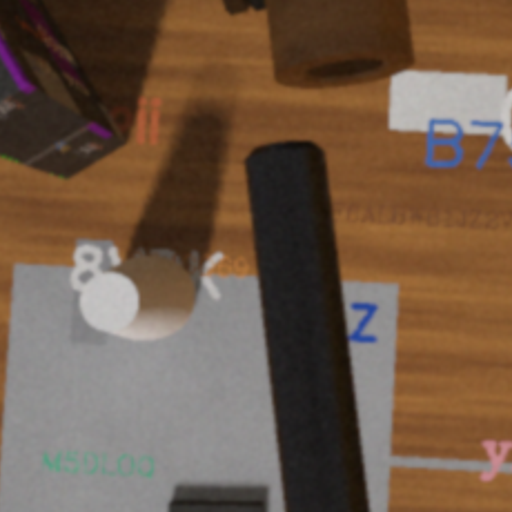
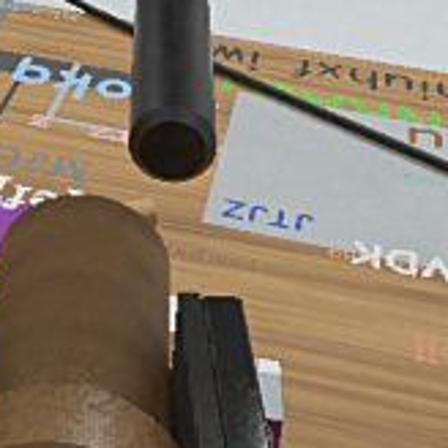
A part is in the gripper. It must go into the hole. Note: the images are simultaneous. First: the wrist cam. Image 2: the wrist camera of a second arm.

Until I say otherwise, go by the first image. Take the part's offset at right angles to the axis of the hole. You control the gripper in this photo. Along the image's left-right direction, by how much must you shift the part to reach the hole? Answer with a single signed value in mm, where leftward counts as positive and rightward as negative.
-7 mm
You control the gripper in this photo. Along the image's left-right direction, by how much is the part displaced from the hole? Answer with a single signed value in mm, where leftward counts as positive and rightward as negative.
+7 mm
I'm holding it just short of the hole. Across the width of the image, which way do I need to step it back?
To the right.
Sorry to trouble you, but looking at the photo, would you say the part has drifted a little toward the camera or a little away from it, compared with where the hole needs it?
toward
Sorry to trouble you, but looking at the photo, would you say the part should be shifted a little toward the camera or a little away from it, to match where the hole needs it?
away
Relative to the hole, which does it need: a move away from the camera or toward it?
away
